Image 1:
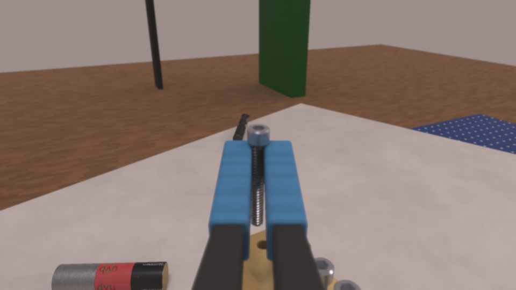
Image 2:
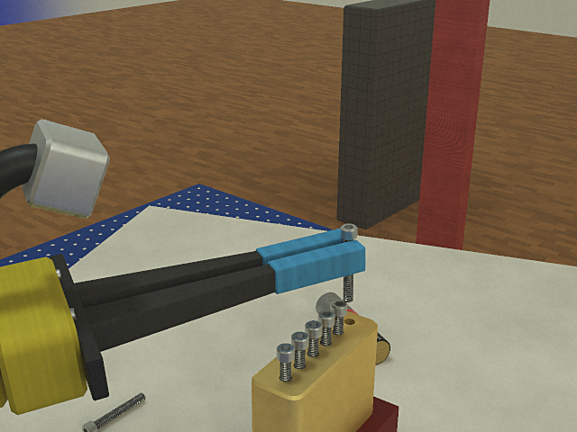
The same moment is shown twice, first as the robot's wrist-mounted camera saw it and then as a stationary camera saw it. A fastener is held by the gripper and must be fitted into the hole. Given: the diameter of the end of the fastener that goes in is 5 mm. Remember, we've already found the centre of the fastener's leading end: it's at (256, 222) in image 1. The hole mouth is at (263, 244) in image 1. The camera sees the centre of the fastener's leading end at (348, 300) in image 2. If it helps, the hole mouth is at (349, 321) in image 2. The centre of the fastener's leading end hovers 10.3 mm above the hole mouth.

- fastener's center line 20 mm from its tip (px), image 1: (257, 178)
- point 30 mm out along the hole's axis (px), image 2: (352, 266)
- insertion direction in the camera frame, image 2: [0.00, 0.91, 0.41]
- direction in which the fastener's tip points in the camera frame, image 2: [0.03, 0.90, 0.44]
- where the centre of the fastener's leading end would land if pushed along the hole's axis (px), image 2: (347, 319)
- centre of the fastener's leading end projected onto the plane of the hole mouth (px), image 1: (257, 244)
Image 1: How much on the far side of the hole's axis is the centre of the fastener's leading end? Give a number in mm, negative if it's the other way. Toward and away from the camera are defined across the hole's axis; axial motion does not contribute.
+0.2
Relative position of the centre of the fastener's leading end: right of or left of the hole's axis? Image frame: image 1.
left
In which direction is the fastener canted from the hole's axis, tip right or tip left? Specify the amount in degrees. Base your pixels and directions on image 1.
1° left
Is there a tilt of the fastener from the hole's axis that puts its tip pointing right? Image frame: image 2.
yes
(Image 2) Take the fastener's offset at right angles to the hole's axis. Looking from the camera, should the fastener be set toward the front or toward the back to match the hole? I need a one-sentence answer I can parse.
It should be set toward the front.
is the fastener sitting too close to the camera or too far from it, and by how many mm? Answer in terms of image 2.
too far from the camera, 2.3 mm
